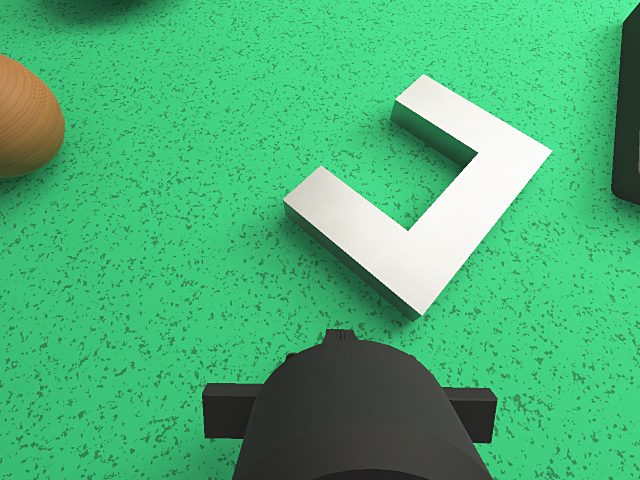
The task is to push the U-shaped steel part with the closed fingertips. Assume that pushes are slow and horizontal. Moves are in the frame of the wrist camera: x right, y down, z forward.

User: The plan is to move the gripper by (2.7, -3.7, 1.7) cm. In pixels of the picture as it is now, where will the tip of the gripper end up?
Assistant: (390, 252)

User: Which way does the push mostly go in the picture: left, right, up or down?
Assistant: up

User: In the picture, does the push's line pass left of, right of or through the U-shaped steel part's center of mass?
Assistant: Through it

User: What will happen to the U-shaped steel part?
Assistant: It slides along with almost no turn.

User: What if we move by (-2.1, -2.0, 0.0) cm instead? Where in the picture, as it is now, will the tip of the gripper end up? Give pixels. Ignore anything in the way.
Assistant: (294, 289)

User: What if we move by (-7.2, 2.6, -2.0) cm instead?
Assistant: (164, 409)

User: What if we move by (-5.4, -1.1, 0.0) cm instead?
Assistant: (223, 308)

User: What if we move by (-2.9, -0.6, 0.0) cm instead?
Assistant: (277, 319)

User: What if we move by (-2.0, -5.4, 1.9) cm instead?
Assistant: (299, 219)
